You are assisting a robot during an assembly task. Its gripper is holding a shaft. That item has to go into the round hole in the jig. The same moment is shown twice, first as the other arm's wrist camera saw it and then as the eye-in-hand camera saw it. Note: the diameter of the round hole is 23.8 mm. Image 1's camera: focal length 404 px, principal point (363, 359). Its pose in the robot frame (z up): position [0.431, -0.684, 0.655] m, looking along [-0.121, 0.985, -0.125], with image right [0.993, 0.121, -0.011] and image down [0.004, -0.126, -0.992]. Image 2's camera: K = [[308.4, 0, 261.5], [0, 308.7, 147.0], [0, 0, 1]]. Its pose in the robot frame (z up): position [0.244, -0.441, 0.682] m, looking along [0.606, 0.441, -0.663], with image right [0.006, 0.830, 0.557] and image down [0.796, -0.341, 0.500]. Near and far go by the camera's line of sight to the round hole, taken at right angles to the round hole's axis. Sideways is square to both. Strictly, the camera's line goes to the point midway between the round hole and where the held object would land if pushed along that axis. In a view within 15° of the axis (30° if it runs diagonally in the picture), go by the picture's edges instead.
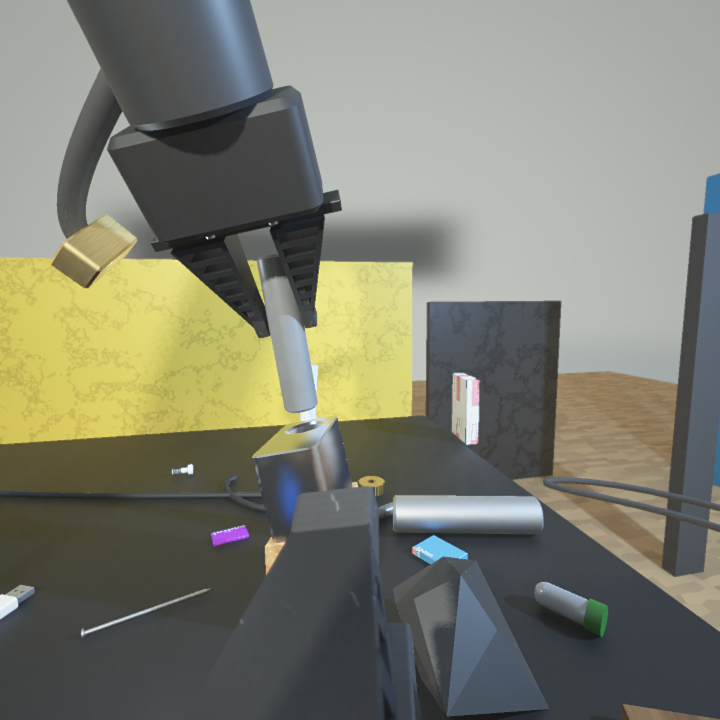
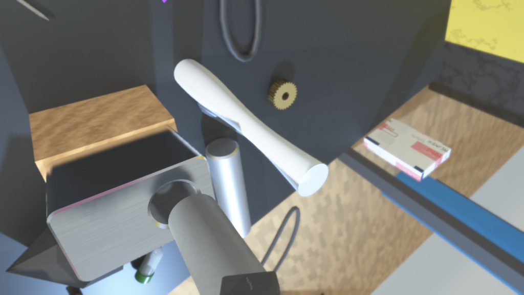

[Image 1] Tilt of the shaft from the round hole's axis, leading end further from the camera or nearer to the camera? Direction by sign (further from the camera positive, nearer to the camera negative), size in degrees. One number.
4
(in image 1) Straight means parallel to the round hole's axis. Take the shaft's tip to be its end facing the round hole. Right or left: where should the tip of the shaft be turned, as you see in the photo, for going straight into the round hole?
right
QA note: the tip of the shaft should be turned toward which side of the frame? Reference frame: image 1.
Right
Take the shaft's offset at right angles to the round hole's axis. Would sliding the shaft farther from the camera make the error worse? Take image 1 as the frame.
Yes
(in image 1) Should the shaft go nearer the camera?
Yes
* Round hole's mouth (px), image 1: (304, 427)
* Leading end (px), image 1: (301, 408)
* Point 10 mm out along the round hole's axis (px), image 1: (301, 413)
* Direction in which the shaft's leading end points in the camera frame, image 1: [0.15, 0.98, 0.16]
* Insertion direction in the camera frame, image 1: [0.20, 0.97, 0.10]
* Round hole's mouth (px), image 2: (176, 204)
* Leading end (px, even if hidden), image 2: (192, 213)
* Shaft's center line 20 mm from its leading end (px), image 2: (208, 241)
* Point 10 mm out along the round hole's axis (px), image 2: (183, 215)
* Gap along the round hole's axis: 12 mm
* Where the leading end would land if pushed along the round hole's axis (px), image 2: (183, 200)
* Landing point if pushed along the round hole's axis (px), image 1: (305, 425)
